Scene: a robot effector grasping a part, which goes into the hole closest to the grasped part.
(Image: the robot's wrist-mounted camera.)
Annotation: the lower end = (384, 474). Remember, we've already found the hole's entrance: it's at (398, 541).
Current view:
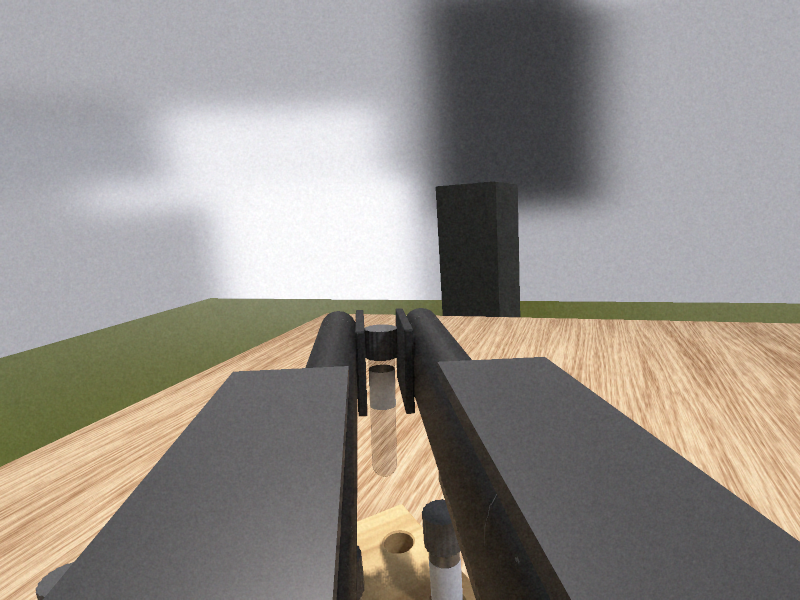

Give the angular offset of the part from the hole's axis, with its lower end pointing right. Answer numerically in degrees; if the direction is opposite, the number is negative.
-3

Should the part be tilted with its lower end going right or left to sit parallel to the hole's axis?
right

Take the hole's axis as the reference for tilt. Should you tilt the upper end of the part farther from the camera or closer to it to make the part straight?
closer

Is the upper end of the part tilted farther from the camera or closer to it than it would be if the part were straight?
farther

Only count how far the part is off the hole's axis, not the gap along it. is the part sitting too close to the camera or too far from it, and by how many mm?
too far from the camera, 8.6 mm

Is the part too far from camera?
Yes
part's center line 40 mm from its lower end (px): (381, 357)
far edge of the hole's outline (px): (397, 531)
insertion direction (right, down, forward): [0.07, 0.98, 0.20]
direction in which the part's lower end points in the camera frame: [0.02, 0.99, 0.17]

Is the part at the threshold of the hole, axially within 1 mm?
no
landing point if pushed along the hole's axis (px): (389, 524)
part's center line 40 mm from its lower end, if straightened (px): (374, 358)
